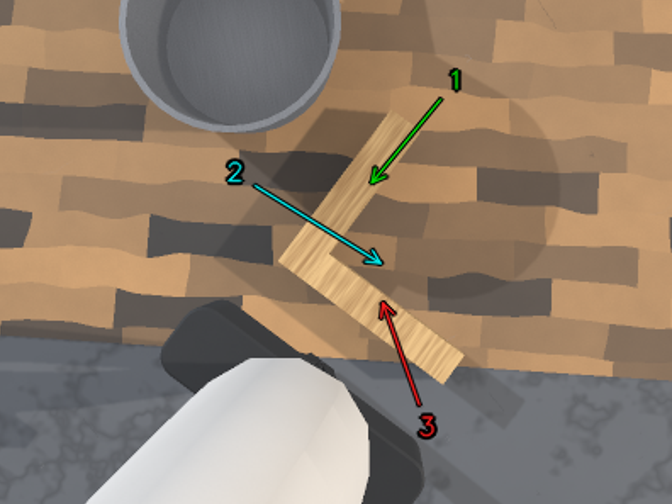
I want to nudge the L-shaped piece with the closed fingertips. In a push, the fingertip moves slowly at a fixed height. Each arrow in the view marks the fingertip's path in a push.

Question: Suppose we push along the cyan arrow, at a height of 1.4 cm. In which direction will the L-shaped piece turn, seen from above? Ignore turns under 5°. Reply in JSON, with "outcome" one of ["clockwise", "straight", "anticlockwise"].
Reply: {"outcome": "straight"}
